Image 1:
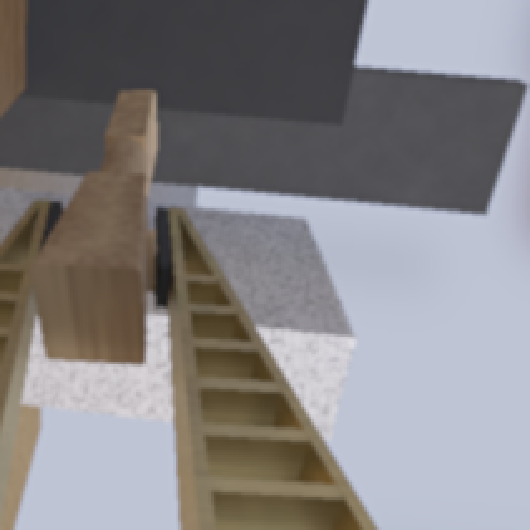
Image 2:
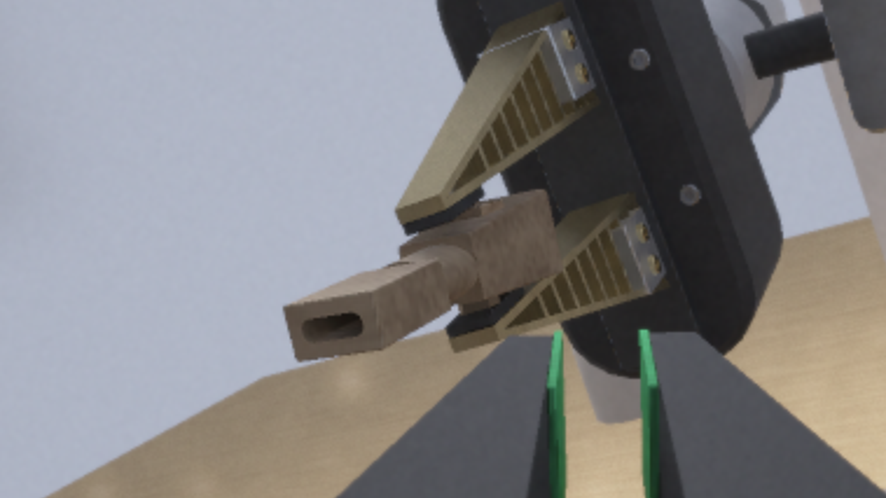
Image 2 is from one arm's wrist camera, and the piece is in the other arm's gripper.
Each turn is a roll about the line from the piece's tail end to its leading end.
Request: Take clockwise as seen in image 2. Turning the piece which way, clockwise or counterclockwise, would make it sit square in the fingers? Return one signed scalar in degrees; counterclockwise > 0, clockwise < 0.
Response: 7
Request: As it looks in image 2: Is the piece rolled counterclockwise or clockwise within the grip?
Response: clockwise
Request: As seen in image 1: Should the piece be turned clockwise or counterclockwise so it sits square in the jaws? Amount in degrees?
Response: clockwise, 7 degrees
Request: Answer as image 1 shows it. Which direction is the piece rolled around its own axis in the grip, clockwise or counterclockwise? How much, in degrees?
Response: counterclockwise, 7 degrees
